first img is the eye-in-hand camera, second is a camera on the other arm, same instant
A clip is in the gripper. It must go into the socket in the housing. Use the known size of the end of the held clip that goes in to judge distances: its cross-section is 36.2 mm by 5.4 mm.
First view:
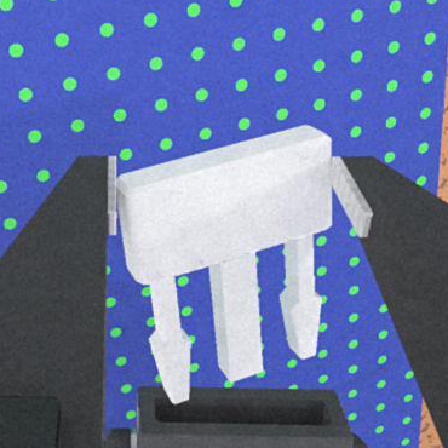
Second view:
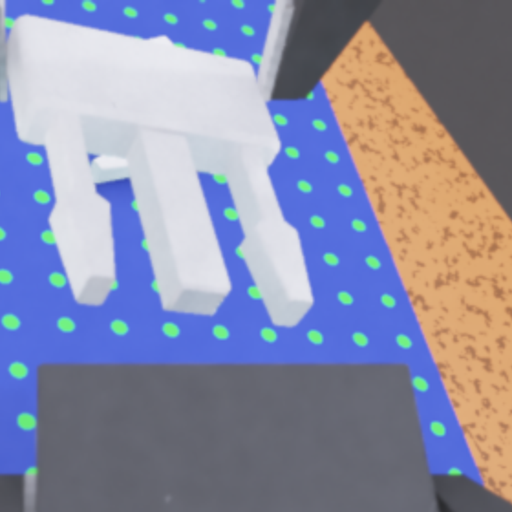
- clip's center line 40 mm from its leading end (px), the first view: [227, 200]
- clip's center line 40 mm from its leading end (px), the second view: [141, 98]

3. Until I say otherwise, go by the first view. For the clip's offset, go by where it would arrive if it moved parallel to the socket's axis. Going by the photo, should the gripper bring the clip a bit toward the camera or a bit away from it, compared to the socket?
A bit away from the camera, 1.4 mm.
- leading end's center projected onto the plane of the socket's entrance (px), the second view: [205, 386]
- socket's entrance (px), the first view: [241, 410]
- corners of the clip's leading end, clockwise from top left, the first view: [163, 386], [302, 339], [317, 354], [173, 404]
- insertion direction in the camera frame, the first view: [0.02, 0.89, 0.46]
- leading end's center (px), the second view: [198, 302]
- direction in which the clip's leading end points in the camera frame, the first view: [0.15, 0.91, 0.39]
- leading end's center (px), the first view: [240, 370]
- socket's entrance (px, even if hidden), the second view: [215, 390]

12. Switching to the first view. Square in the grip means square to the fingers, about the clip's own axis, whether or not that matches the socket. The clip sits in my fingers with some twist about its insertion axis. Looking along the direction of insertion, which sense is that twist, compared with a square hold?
Counterclockwise

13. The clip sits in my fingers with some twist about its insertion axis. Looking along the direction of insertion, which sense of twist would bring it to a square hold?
Clockwise
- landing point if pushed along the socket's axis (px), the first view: [235, 414]
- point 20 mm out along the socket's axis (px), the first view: [250, 340]

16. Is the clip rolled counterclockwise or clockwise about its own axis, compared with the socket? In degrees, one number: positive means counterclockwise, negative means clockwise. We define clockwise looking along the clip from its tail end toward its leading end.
19

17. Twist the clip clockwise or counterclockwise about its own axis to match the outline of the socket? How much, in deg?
clockwise, 19°
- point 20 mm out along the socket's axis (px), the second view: [204, 263]

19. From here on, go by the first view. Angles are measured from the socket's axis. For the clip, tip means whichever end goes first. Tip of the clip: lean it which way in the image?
Left

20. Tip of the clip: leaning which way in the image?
Right
